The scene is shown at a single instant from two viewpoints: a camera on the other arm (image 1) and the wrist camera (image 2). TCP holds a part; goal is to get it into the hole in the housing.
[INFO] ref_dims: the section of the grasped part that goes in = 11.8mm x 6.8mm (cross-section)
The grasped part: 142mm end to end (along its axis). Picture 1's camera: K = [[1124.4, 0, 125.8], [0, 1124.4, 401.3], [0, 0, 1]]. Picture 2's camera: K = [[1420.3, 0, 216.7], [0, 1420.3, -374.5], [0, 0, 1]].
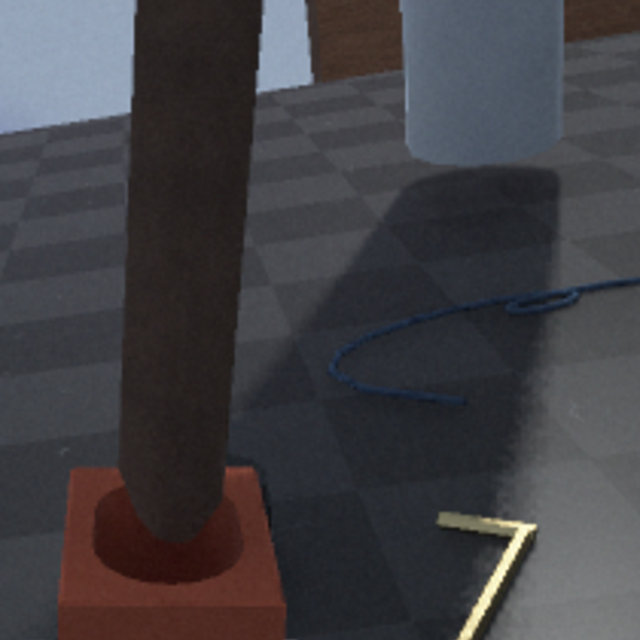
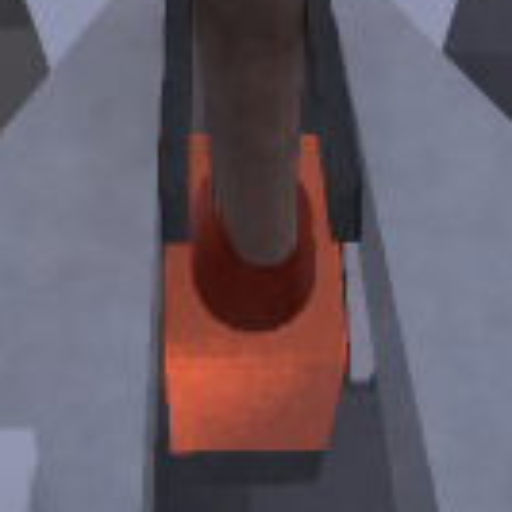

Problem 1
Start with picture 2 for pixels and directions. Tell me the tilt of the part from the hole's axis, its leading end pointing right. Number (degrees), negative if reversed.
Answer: 2.1
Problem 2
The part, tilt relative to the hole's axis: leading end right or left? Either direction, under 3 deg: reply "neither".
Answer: neither
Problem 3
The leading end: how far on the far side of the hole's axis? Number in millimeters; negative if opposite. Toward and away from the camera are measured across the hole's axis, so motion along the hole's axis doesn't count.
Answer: 1.3
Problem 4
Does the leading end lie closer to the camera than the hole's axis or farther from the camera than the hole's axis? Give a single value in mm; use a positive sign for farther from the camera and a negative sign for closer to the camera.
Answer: 1.3
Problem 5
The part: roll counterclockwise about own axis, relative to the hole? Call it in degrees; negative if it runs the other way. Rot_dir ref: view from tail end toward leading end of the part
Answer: 23.6
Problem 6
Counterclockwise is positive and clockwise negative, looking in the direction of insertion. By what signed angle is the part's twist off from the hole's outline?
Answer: +23.6°
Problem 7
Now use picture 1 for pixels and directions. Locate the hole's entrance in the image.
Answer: (167, 527)
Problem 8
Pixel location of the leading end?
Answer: (166, 521)
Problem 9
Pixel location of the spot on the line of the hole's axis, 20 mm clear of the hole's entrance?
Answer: (170, 313)
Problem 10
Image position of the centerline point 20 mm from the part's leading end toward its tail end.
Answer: (179, 302)
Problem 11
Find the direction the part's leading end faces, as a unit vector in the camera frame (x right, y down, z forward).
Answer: [-0.04, 0.91, 0.41]
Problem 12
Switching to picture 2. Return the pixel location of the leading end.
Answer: (253, 223)
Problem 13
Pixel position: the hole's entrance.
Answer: (252, 241)
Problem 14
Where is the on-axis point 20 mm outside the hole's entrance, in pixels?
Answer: (257, 166)
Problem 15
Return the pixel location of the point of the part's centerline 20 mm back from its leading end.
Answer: (251, 145)
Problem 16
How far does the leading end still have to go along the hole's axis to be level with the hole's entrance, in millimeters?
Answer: 1.4 mm
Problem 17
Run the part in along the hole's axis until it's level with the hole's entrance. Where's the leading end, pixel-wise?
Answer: (253, 228)
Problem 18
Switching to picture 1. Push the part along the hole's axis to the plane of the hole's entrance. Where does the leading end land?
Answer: (166, 535)
